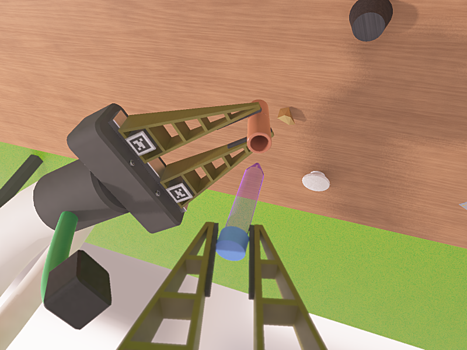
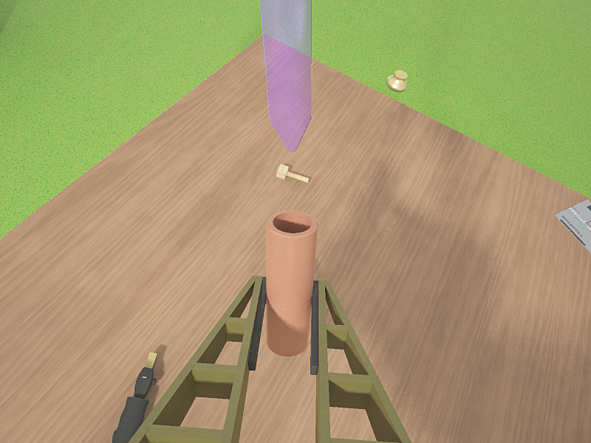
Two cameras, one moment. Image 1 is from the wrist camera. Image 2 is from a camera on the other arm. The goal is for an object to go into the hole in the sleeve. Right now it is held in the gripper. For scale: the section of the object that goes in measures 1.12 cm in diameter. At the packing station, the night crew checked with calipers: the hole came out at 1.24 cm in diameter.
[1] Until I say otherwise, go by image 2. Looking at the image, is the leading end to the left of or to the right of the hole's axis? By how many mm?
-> left, 1.0 mm
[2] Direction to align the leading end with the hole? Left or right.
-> right
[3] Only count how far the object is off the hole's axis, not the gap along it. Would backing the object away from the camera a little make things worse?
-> No
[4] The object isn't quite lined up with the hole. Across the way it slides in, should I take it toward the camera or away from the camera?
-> away
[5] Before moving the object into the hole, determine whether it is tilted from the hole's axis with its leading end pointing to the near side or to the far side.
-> far side
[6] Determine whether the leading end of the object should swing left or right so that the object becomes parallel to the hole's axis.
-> left
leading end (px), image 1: [257, 164]
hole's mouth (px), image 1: [259, 143]
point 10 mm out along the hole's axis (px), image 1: [259, 151]
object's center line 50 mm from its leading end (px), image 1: [238, 225]
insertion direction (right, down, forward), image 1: [0.05, -0.59, 0.81]
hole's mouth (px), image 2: [292, 222]
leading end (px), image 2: [292, 149]
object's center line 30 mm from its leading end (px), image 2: [287, 36]
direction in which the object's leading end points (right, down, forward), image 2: [0.03, 0.74, 0.68]
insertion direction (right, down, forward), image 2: [-0.04, 0.85, 0.53]
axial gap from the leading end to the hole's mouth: 24.9 mm
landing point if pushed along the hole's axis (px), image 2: [289, 224]
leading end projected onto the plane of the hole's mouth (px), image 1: [257, 143]
